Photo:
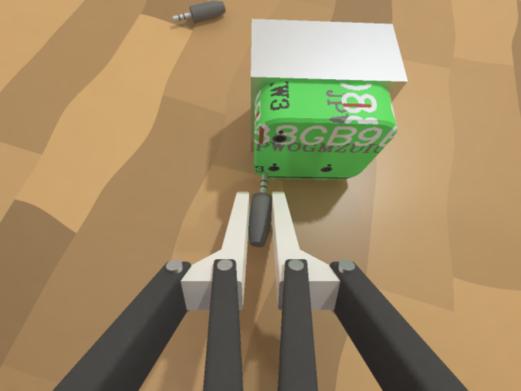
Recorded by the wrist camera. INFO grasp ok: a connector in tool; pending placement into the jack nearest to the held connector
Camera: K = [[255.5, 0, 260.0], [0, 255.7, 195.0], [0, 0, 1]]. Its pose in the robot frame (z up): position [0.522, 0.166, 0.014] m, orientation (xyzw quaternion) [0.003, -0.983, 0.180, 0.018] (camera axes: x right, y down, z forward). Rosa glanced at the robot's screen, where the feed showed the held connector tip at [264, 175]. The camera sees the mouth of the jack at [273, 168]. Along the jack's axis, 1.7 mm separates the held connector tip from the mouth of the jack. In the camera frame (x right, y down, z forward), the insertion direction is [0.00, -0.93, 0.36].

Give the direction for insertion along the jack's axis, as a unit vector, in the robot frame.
[0.00, -1.00, 0.00]

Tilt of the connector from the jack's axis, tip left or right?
Right

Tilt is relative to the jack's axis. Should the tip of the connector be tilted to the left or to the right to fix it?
The tip should be tilted to the left.

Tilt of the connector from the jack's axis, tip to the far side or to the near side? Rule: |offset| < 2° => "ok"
Far side

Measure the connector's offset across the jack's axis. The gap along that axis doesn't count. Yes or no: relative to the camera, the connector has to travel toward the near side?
Yes

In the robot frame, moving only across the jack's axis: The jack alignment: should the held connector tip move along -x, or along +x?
-x

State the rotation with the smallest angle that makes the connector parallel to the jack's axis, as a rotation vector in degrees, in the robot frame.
[-10, 0, 6]

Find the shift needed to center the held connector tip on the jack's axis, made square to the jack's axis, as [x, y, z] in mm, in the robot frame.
[-4.5, 0.0, 4.4]

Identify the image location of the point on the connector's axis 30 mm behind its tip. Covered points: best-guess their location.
[259, 227]

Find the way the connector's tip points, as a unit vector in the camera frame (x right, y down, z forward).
[0.10, -0.85, 0.52]

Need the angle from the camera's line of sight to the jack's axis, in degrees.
63.2°

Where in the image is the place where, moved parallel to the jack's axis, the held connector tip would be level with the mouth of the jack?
[264, 172]

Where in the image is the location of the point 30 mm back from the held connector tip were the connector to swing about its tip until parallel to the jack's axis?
[265, 231]
